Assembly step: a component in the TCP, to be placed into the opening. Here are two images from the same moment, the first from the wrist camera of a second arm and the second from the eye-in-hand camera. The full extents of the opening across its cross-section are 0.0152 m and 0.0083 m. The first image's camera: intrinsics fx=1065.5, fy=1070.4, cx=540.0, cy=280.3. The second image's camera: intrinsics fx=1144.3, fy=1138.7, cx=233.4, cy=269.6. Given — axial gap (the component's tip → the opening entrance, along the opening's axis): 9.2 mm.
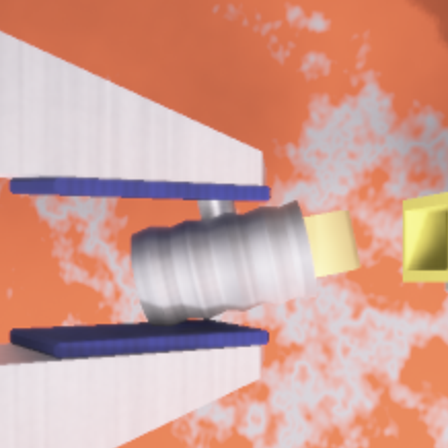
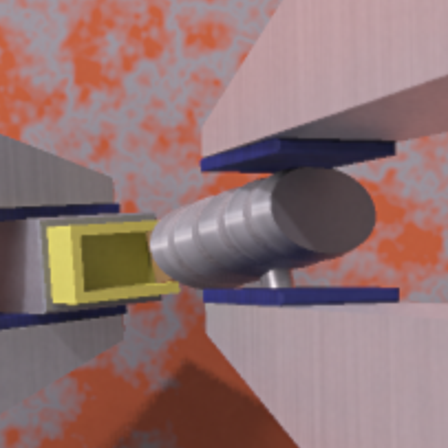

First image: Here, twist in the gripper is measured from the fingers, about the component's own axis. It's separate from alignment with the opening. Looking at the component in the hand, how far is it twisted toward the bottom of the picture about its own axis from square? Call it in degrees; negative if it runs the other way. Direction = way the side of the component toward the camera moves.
-3
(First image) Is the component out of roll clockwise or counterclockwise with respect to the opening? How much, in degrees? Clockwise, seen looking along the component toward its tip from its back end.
1 degree counterclockwise
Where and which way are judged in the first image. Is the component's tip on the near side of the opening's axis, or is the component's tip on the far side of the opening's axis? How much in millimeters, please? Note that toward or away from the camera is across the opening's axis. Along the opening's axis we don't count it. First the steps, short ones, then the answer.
The first image: tip at (350, 240), opening at (426, 239)
The second image: tip at (183, 256), opening at (126, 260)
Let g be the gap along the axis, d the offset away from the first image's camera, and s the offset downward in the first image
s ≈ 0.3 mm
In the first image it looks 10.0 mm out along the axis: 0.93 g + 0.37 d = 10.0
In the second image it looks 8.2 mm out along the axis: 0.53 g + 0.85 d = 8.2
Solving: g = 9.2 mm, d = 3.9 mm
=> 3.9 mm to the far side
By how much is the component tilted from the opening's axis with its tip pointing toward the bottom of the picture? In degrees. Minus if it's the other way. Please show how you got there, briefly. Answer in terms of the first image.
Tip at (350, 240)
20 mm back along its center line: (193, 270)
If it were straight, that would be at (192, 237)
The difference has a component of 33.6 px toward the bottom of the picture
At about 8.04 px/mm, that's 33.6 / 8.04 = 4.2 mm
Its back end leans asin(4.2 / 20) = 12° that way, so its tip points toward the top of the picture
=> -12
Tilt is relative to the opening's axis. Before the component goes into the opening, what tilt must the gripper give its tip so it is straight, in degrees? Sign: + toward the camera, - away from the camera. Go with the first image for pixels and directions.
-12°
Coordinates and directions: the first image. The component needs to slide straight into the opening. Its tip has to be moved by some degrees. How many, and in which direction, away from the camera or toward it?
12 degrees, away from the camera.
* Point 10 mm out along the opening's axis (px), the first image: (353, 237)
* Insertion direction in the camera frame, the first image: [0.88, 0.00, 0.47]
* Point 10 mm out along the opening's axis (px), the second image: (164, 259)
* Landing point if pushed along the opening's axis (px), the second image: (148, 257)
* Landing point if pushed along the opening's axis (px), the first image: (415, 241)
